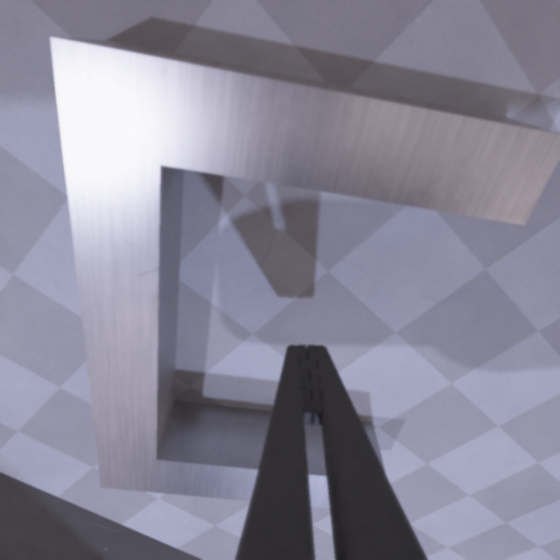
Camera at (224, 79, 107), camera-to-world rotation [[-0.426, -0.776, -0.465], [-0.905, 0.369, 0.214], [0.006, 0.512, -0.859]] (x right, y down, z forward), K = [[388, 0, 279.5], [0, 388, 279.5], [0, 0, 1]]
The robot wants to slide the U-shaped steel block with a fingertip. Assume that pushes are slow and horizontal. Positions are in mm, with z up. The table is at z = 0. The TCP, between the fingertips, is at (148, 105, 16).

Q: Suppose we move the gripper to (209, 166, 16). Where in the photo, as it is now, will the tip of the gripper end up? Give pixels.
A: (8, 267)

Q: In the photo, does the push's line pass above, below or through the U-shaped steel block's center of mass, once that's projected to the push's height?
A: Through it

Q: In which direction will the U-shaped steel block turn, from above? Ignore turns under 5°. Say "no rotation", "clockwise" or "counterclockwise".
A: no rotation

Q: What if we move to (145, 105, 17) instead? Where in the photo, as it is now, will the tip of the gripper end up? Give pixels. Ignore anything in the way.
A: (309, 358)

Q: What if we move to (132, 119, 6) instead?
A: (288, 376)

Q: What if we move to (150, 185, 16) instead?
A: (94, 421)

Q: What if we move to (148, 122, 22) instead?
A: (255, 383)
